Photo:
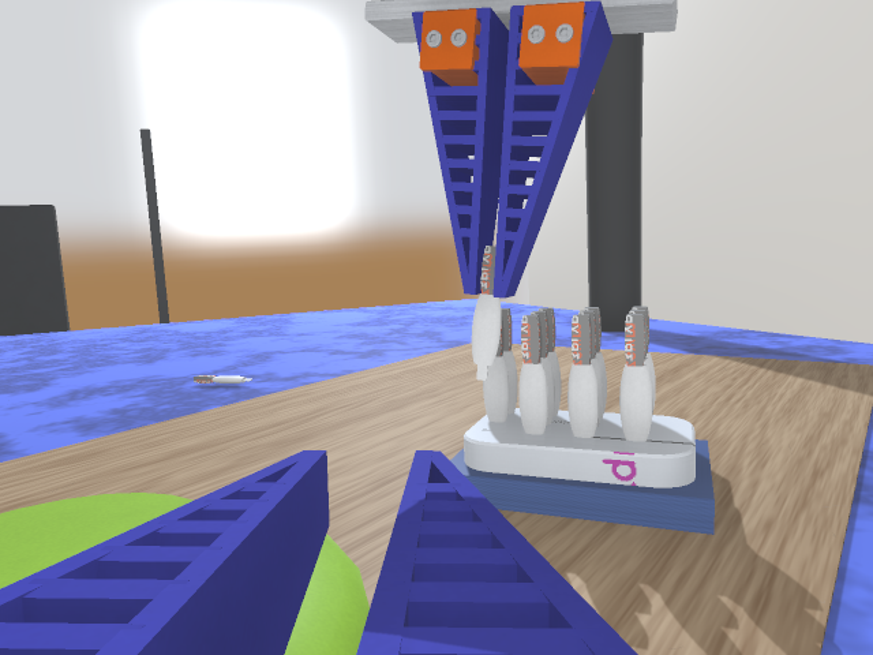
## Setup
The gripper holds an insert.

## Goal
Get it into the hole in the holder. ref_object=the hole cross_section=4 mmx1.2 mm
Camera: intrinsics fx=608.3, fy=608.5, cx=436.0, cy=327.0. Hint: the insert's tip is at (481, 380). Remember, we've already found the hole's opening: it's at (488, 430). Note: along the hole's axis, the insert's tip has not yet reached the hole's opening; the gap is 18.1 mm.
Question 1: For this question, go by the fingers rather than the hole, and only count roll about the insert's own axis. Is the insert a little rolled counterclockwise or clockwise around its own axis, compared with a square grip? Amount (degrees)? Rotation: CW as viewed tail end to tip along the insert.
Hard to tell from this view: somewhere between 43 degrees clockwise and 18 degrees counterclockwise. A closer look or another angle would help.
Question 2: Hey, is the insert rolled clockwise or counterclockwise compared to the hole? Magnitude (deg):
Unclear from this view: somewhere between 8 degrees clockwise and 53 degrees counterclockwise. I'd look again from closer, or from another side.
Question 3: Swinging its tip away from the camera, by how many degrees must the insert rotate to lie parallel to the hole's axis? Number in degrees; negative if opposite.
-1
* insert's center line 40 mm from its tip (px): (492, 263)
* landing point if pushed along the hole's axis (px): (483, 431)
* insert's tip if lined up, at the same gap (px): (486, 379)
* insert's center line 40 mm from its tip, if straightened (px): (476, 262)
